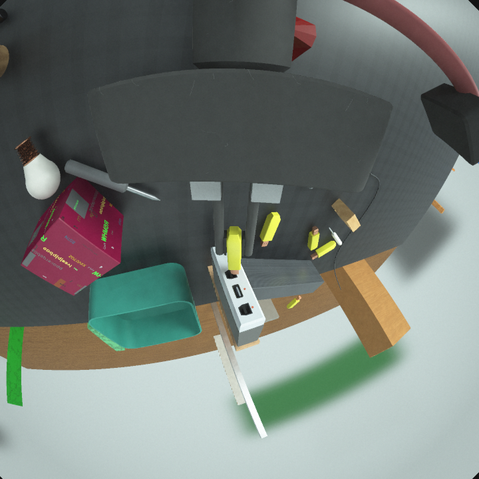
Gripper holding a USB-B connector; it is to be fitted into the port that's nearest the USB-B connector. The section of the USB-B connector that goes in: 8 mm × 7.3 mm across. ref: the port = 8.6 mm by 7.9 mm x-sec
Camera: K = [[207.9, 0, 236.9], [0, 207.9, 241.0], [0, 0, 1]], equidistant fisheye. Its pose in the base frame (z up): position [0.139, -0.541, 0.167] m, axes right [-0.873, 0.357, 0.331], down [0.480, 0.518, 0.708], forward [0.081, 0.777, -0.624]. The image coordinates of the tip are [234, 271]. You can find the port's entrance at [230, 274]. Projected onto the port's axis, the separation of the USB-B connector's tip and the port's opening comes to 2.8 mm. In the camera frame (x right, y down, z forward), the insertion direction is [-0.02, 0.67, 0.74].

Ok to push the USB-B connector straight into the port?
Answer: Not yet. Twist the USB-B connector 20° counterclockwise, as seen from its tail end. Shift the USB-B connector 3.7 mm left and 1.8 mm closer to the camera. Then guide it straight in.
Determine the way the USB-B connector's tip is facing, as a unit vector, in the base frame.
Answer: [0.38, 0.93, 0.00]
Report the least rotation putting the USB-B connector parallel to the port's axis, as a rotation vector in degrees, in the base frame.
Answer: [0, 0, -1]
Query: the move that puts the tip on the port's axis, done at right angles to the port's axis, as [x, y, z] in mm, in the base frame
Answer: [3.7, -1.6, 0.5]
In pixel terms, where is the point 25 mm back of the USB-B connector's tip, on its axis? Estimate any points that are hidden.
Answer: [234, 254]
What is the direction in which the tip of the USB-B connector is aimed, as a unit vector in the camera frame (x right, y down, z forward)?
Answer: [0.00, 0.66, 0.75]
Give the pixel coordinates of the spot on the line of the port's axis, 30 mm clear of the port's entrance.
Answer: [230, 254]
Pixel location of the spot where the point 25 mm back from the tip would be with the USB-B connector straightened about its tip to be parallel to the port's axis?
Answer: [235, 254]
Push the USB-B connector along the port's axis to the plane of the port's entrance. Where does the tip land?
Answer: [234, 272]
